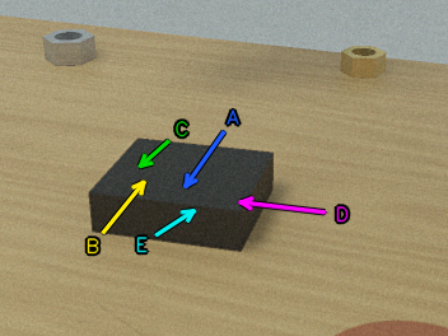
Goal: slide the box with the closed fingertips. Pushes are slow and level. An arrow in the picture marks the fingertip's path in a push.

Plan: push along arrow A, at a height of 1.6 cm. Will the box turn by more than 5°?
No.
